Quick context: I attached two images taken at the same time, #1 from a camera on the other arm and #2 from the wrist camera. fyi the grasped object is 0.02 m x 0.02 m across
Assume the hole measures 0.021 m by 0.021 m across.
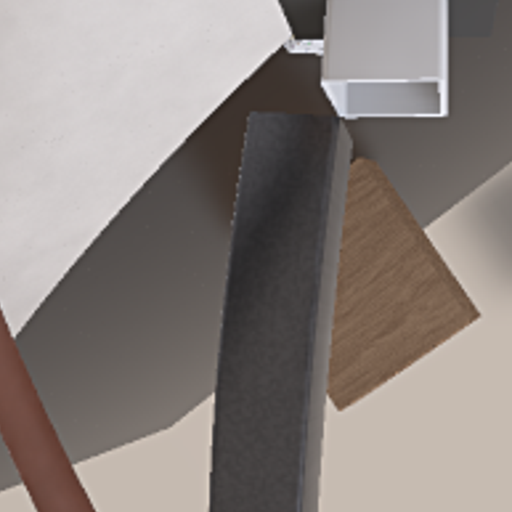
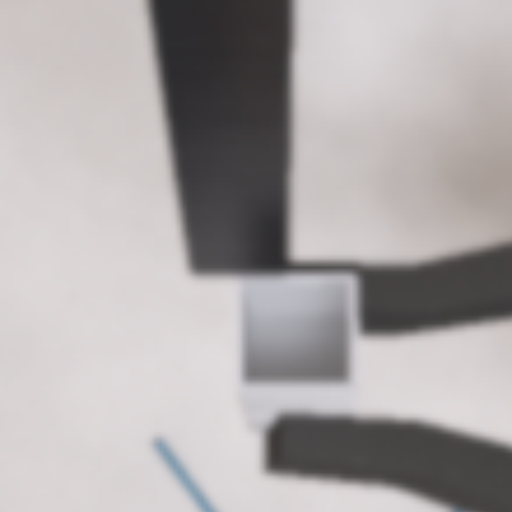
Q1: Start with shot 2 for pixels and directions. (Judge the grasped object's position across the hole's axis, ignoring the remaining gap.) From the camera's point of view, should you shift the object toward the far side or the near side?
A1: The near side
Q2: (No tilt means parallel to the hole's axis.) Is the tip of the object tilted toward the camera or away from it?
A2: toward
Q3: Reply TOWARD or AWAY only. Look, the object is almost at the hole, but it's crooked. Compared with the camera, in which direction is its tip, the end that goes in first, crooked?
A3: TOWARD
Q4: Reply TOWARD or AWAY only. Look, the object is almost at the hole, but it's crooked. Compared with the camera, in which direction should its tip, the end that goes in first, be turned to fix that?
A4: AWAY
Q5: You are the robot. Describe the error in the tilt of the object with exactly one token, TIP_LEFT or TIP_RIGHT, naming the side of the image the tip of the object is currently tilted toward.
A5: TIP_LEFT
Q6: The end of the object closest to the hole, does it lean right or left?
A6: It leans left.
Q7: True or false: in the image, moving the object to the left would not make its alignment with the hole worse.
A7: False
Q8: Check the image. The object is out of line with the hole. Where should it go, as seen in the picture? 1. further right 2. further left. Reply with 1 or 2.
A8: 1
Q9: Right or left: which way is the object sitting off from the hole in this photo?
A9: left
